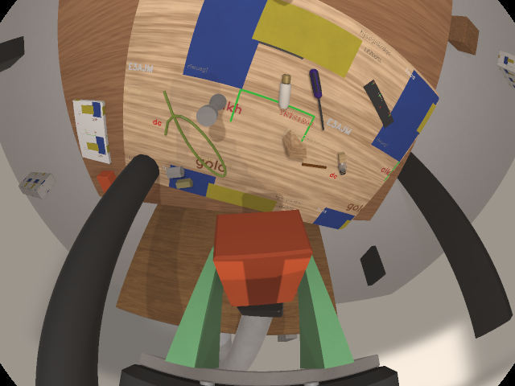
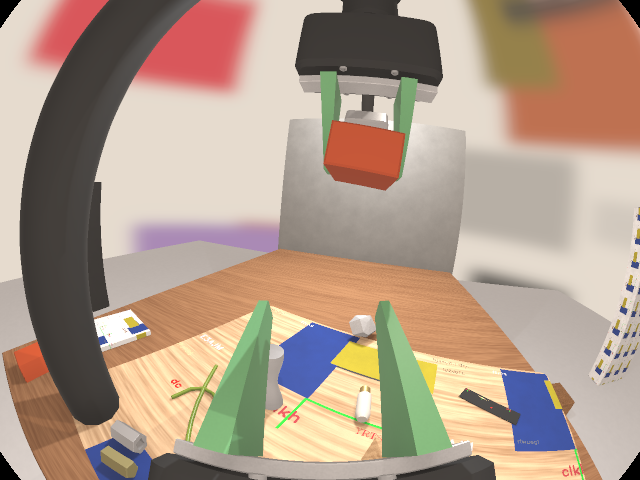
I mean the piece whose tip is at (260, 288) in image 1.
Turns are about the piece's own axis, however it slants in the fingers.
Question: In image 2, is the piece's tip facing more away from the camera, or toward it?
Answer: toward
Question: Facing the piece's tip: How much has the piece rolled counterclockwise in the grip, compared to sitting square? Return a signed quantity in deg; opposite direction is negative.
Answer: -6
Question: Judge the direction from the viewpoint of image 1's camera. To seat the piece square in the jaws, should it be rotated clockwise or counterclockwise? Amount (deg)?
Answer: clockwise, 6°
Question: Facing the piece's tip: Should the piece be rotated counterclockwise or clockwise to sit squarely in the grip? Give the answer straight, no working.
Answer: counterclockwise
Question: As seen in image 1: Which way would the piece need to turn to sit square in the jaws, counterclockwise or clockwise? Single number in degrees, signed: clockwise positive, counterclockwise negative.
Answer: 6
